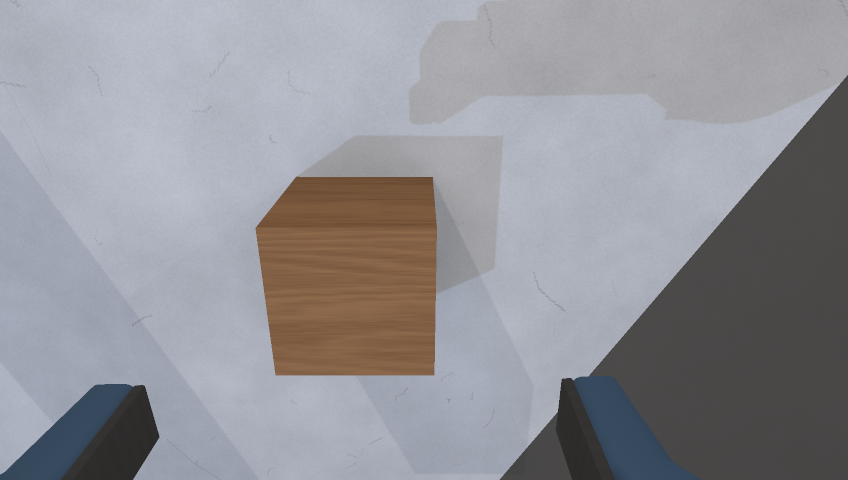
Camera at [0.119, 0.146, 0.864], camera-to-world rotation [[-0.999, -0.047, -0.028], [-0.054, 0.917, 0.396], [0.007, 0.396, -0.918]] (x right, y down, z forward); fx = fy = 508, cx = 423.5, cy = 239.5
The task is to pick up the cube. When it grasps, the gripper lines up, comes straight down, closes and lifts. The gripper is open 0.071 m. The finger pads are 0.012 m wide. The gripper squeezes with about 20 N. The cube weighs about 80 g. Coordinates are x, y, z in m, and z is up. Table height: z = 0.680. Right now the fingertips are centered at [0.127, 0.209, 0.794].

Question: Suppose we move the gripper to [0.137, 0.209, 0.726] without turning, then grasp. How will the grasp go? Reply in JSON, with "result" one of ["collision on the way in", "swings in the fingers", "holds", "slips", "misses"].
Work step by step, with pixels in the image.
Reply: Open fingertips: [229, 248] and [469, 244]
Their height above the table: 0.046 m
Way in: clear.
The fingers overlap it by 0.005 m from their tips.
Width at the pads: 0.050 m
Once gripped, the pads press on it head-on.
Weight: about 80 g
Center of mass: [360, 268], 0.018 m horizontally from the middle of where it's gripped
The pads can hold that.
Answer: {"result": "holds"}
